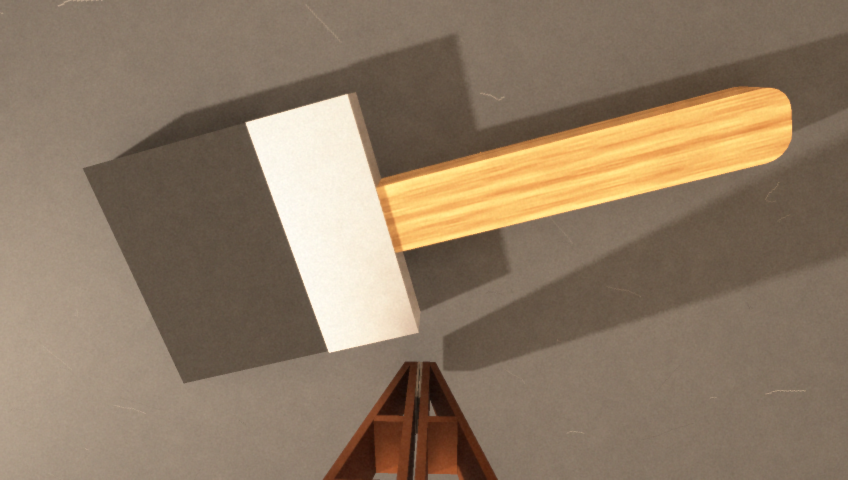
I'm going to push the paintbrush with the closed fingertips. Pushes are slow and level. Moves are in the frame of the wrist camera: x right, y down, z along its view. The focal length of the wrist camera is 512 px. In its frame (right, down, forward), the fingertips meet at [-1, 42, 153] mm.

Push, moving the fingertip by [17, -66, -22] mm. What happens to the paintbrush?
It slides, and turns counterclockwise by about 30° (seen from above).

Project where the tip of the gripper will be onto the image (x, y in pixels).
[487, 146]

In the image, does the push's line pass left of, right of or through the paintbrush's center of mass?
Right of it

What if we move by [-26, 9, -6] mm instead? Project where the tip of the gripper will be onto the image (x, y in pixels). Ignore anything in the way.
[328, 415]

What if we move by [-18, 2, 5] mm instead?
[360, 380]
